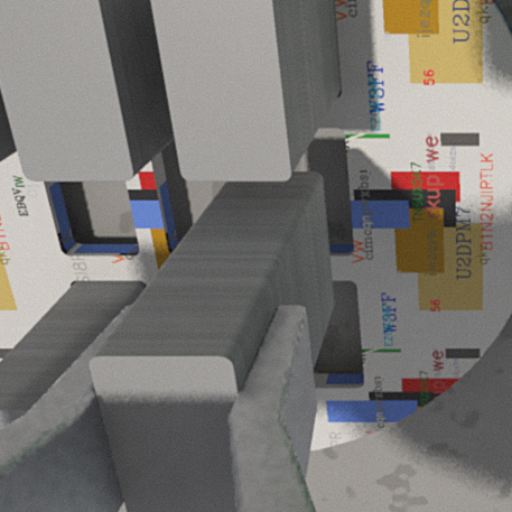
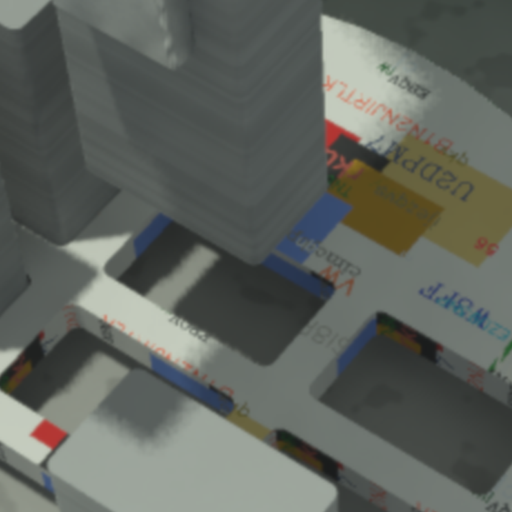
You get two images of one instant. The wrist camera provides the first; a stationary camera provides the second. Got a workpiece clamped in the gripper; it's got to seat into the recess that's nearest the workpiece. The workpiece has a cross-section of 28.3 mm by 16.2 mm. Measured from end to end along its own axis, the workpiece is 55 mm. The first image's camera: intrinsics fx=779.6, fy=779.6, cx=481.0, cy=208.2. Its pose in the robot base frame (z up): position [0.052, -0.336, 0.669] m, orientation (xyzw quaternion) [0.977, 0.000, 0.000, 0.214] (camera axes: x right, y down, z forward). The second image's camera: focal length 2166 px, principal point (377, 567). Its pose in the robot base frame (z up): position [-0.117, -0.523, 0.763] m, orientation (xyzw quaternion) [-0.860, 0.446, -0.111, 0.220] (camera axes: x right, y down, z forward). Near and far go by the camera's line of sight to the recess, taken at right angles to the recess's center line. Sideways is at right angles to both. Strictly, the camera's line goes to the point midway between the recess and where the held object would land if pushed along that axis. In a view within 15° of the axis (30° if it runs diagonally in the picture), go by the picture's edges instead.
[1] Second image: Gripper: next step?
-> It's lined up and straight, so push it straight in.
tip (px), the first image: (284, 243)
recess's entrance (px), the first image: (309, 194)
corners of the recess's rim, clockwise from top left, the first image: (260, 128), (344, 128), (354, 256), (276, 256)
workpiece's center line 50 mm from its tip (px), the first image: (192, 428)
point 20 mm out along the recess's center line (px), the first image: (287, 237)
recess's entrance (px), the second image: (219, 278)
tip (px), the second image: (206, 175)
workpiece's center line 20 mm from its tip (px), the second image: (194, 71)
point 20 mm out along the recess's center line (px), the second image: (208, 187)
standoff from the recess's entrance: 22.3 mm
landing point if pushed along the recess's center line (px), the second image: (218, 278)
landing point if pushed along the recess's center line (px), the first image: (309, 194)
